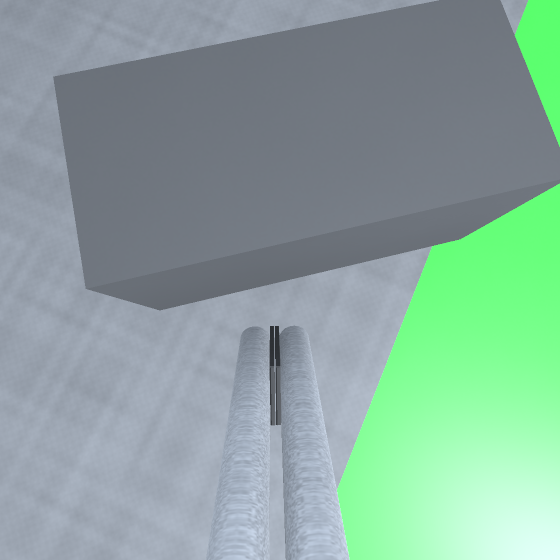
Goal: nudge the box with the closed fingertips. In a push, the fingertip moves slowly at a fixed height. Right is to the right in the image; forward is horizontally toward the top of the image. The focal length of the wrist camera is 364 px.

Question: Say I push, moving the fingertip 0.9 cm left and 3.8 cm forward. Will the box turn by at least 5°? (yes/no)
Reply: yes

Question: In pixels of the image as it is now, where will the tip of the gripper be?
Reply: (245, 225)
